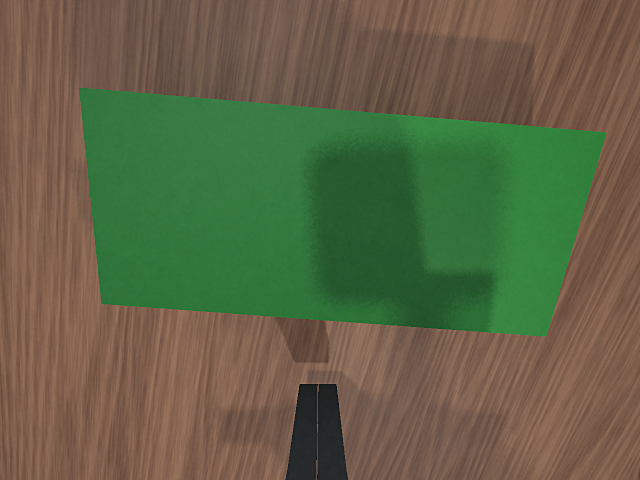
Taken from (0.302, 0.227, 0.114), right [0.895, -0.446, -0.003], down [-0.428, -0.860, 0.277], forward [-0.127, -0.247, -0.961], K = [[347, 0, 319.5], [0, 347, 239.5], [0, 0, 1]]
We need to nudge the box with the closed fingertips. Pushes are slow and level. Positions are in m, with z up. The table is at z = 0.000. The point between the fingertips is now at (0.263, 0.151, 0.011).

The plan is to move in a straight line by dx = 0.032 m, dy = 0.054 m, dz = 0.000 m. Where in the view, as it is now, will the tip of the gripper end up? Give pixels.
(332, 217)

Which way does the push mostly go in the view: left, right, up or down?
up

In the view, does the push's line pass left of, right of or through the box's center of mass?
Through it

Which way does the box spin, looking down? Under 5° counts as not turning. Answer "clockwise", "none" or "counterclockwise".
none
